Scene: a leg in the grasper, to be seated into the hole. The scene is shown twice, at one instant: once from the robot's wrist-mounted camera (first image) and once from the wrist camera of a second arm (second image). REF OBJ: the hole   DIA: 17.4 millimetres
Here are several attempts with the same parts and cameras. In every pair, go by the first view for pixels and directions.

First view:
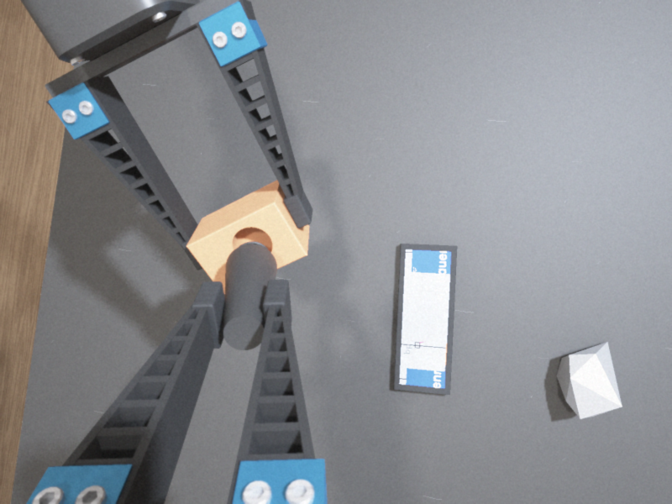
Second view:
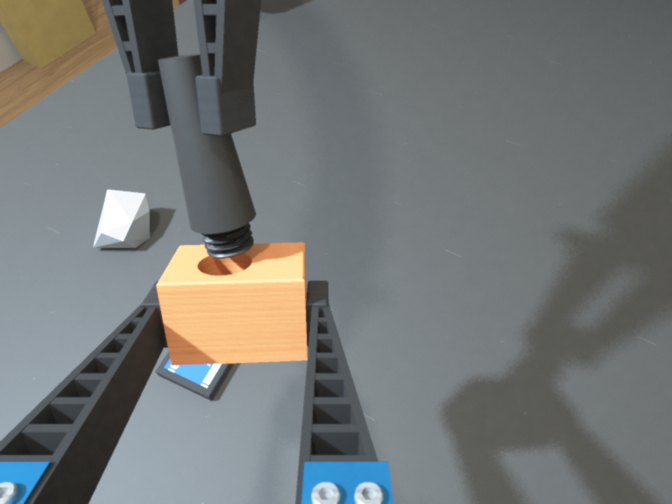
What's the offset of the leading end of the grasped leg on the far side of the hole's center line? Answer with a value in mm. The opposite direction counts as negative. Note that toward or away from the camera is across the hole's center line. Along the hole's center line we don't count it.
3.8

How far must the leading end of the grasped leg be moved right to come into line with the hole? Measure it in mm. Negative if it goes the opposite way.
-1.6

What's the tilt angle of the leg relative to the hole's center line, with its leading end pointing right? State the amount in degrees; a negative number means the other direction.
-3.8
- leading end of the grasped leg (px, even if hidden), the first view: (252, 257)
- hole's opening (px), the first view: (252, 245)
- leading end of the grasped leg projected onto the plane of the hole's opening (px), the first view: (253, 253)

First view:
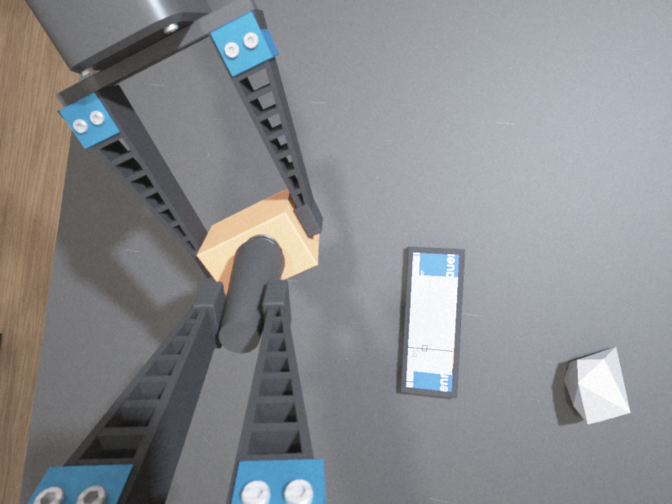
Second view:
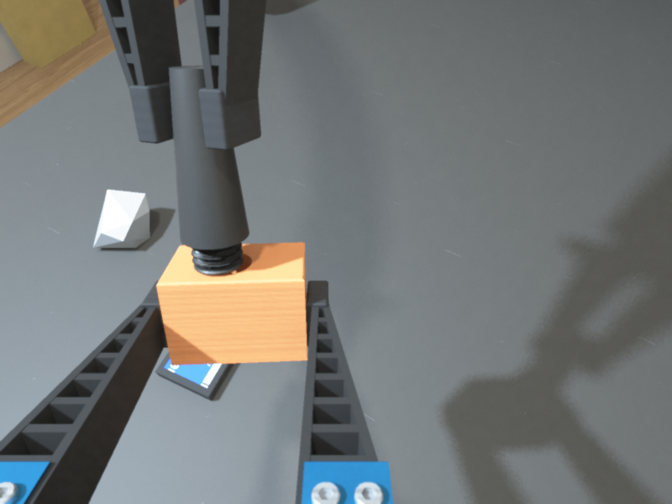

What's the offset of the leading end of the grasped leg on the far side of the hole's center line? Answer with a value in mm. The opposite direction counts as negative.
-2.7

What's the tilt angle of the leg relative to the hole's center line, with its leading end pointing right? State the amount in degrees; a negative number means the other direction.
0.1
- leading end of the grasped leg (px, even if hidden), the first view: (262, 249)
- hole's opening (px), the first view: (262, 254)
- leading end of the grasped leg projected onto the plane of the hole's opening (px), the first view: (263, 249)
